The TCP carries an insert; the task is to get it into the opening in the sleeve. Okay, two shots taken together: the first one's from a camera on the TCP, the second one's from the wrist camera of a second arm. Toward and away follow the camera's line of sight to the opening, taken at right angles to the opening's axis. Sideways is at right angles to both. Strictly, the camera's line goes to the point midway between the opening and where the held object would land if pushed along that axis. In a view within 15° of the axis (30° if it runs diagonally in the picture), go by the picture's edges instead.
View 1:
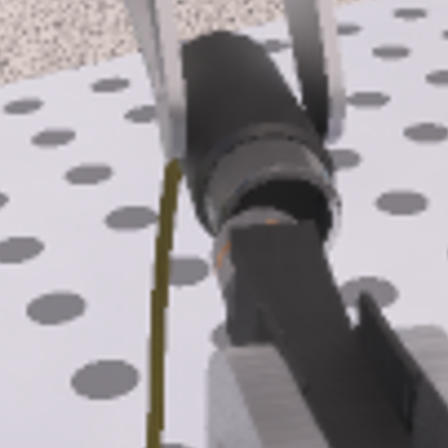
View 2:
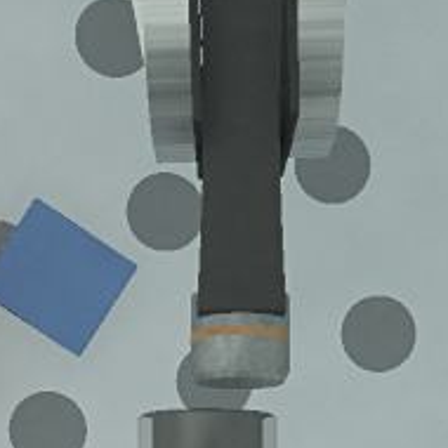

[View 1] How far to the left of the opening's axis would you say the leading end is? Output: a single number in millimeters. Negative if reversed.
3.6
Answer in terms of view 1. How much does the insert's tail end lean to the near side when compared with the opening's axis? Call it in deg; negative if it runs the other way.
0.0
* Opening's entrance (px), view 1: [280, 224]
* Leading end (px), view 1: [256, 245]
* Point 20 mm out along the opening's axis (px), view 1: [321, 320]
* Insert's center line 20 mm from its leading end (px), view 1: [295, 346]
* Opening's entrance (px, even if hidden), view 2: [207, 415]
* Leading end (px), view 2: [240, 383]
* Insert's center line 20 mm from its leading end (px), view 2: [240, 209]
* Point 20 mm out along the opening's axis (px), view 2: [207, 241]
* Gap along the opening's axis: 3.7 mm
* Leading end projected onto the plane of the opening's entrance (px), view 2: [240, 415]
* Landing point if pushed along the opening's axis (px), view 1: [250, 229]
